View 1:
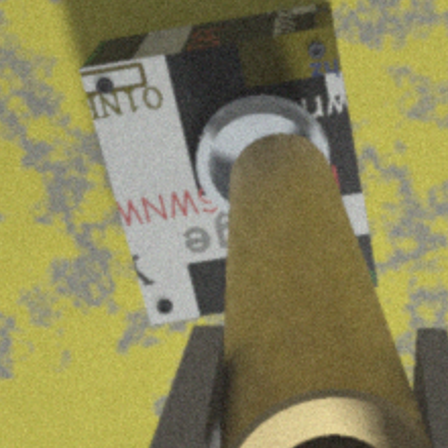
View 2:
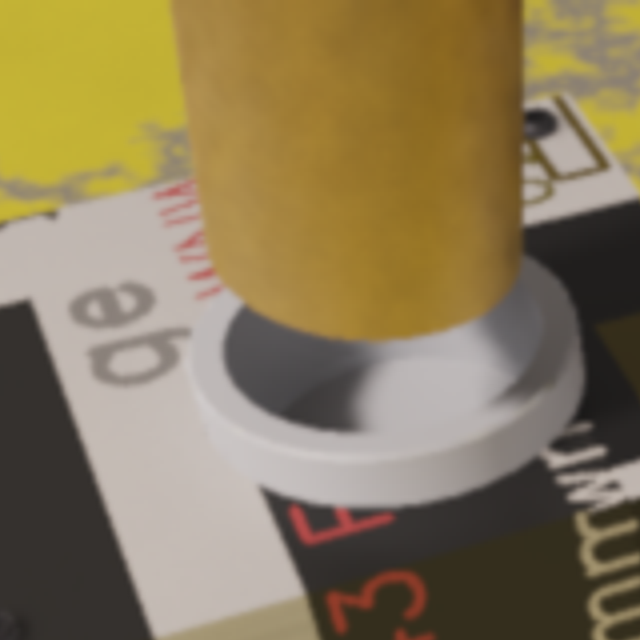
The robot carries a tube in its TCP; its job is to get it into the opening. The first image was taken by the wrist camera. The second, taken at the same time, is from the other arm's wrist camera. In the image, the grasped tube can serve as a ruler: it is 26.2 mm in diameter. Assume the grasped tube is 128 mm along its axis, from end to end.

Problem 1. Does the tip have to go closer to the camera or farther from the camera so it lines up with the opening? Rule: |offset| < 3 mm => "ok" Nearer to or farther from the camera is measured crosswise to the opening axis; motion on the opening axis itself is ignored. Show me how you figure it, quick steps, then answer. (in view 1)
View 1: tip at [281, 182], opening at [262, 164]
View 2: tip at [366, 242], opening at [383, 334]
Let g be the gap along the axis, d the offset away from view 1's camera, and s the offset to the right in view 1
s ≈ 5.2 mm
In view 1 it looks 4.1 mm out along the axis: 0.39 g + 0.92 d - 0.02 s = 4.1
In view 2 it looks 7.5 mm out along the axis: 0.83 g + 0.05 d - 0.56 s = 7.5
Solving: g = 12.6 mm, d = -0.8 mm
Answer: ok

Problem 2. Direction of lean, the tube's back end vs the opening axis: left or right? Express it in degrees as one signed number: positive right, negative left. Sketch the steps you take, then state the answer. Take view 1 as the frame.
Tip at [281, 182]
50 mm back along its center line: [292, 253]
If it were straight, that would be at [276, 284]
The difference has a component of 13.5 px right
At about 4.97 px/mm, that's 13.5 / 4.97 = 2.7 mm
Its back end leans asin(2.7 / 50) = 3° that way, so its tip points left
Answer: 3

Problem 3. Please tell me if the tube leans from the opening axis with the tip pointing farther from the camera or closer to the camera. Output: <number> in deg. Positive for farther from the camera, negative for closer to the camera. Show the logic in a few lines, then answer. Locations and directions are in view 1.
If it were straight, the tube would be seen about 24° from end-on
It's seen about 17° from end-on
Its back end leans 24 - 17 = 7° closer to the camera, so its tip points farther from the camera
Answer: 7
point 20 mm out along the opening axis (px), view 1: [259, 196]
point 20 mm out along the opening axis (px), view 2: [336, 130]
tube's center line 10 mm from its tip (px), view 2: [359, 136]
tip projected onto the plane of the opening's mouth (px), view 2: [395, 367]
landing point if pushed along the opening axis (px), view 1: [282, 163]

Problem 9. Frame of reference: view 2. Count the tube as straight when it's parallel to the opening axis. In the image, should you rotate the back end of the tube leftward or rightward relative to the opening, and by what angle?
Leftward, 8°

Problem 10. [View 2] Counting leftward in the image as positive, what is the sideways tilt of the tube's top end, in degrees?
-8°
